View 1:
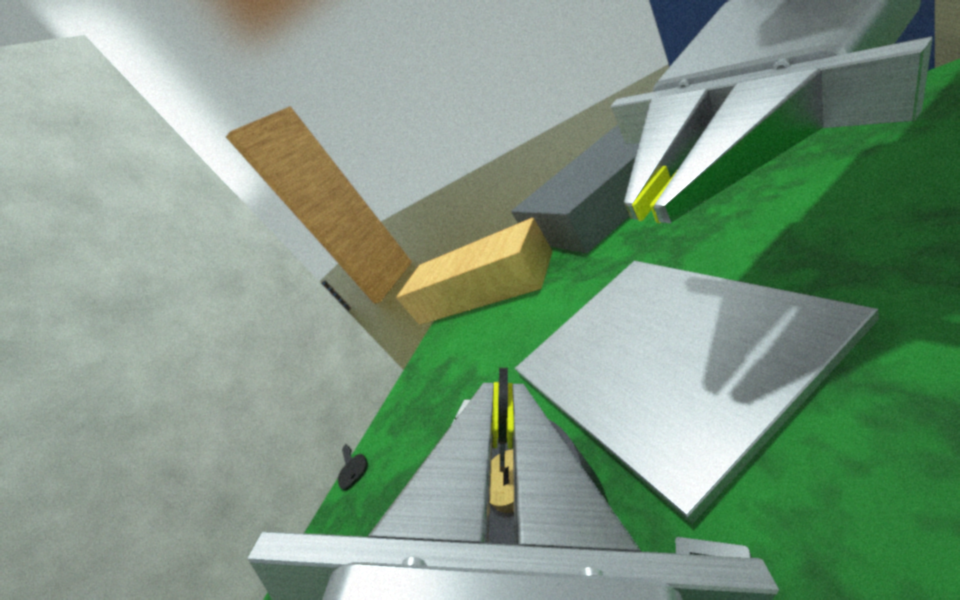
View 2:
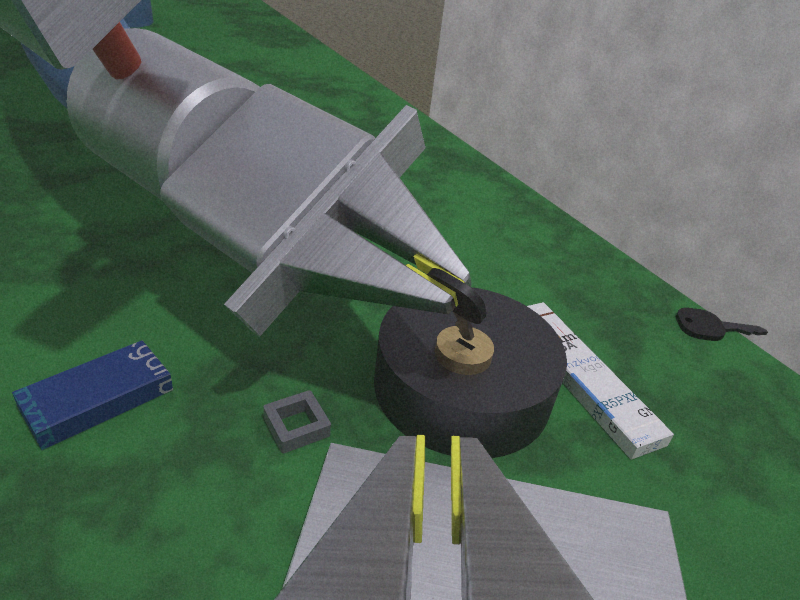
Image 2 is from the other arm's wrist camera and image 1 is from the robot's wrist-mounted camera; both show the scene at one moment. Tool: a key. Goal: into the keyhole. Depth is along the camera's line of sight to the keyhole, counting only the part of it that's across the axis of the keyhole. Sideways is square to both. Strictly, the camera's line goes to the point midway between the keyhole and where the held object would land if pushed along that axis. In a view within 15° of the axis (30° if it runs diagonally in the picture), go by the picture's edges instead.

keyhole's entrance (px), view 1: (506,476)
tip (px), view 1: (502,469)
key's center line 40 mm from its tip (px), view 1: (503,393)
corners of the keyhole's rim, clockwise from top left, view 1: (502,468), (508,466), (509,484), (503,486)
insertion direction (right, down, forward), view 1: [0.53, 0.73, 0.43]
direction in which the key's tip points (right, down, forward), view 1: [0.02, 0.87, 0.49]
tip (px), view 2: (466,337)
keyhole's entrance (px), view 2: (465,344)
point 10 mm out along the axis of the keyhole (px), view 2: (469,324)
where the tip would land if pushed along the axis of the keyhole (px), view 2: (464,345)
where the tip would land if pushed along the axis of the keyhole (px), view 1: (507,475)
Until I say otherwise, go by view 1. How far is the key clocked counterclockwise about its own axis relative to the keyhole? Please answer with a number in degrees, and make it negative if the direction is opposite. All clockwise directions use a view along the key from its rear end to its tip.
-0.7
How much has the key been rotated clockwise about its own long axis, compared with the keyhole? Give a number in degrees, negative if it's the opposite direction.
+0.7
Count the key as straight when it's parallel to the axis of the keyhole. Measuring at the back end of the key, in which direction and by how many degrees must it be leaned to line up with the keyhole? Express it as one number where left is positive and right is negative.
+25.8°
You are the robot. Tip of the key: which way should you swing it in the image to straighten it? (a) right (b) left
a
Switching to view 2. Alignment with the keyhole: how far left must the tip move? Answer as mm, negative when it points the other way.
-0.3
